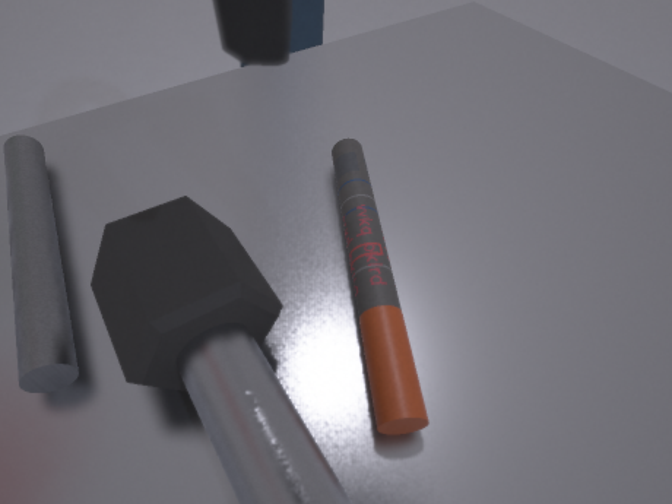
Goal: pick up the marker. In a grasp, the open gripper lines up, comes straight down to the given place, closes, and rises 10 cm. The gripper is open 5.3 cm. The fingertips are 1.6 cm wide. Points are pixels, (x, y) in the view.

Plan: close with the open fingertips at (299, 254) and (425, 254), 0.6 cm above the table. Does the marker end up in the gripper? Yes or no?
Yes
